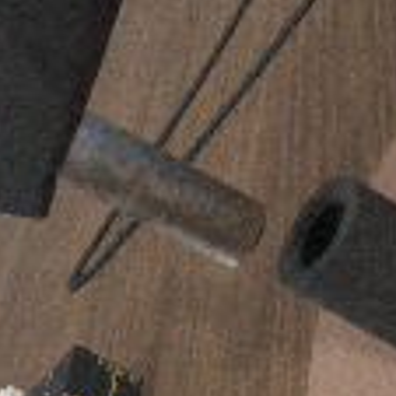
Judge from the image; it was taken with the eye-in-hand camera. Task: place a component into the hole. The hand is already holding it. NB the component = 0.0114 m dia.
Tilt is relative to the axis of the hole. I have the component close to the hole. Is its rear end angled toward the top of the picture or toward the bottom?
Bottom
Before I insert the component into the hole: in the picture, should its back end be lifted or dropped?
Lifted
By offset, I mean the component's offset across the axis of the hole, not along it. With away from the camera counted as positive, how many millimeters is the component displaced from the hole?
2.9 mm
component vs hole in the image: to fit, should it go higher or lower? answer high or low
high
